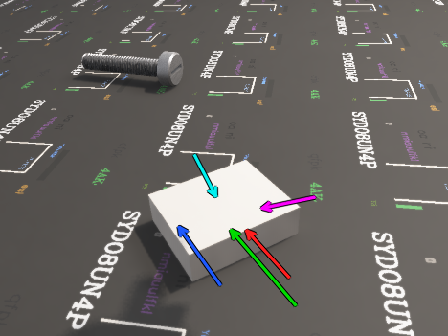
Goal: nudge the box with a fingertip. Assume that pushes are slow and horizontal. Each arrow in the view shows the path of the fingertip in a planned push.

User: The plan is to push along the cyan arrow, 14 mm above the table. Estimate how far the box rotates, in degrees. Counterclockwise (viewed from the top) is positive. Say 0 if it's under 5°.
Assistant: 0
